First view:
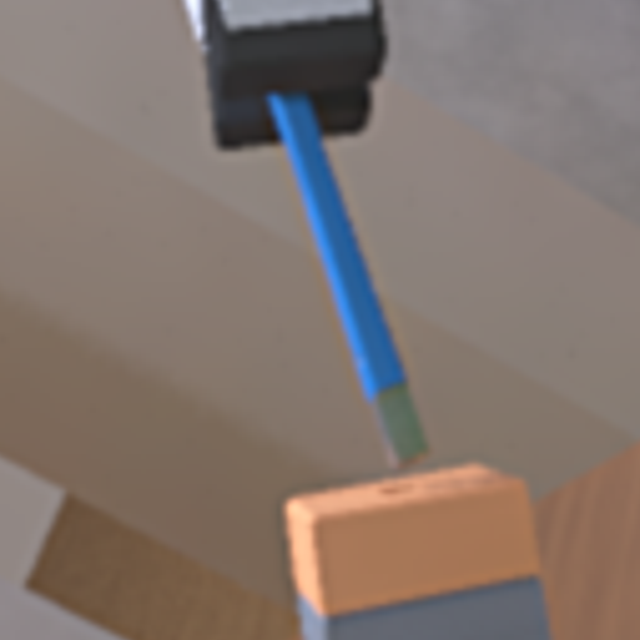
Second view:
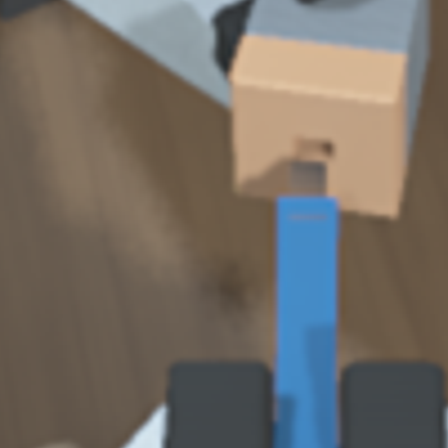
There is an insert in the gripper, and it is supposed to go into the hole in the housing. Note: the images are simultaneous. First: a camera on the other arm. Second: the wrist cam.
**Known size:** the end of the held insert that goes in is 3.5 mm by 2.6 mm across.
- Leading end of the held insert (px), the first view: (412, 462)
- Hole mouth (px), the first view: (400, 489)
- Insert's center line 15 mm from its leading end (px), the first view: (347, 272)
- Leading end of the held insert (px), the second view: (308, 172)
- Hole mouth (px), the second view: (313, 150)
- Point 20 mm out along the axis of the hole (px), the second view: (268, 322)
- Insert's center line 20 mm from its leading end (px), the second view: (306, 322)
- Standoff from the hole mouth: 2 mm
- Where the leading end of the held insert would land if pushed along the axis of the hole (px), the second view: (311, 158)
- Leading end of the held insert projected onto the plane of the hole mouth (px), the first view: (415, 486)
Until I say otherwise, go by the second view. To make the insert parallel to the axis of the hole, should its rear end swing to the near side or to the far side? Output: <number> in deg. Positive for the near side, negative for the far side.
-12
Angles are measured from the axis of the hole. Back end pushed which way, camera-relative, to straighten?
Away from the camera.
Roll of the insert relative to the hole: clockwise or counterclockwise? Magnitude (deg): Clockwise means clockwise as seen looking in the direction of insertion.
Hard to tell from this view: somewhere between 25° clockwise and 5° counterclockwise. A closer look or another angle would help.
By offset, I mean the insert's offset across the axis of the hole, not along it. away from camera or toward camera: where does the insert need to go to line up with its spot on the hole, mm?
toward camera, 1 mm
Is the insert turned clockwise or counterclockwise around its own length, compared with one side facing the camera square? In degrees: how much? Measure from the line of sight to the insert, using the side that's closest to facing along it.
Unclear from this view: somewhere between 20° clockwise and 20° counterclockwise. I'd look again from closer, or from another side.
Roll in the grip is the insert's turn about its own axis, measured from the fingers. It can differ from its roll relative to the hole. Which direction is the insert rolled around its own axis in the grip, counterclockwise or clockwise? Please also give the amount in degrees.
Unclear from this view: somewhere between 26° clockwise and 4° counterclockwise. A closer look or another angle would help.
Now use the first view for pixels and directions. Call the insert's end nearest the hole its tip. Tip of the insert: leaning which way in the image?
Right
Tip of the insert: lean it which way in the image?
Left
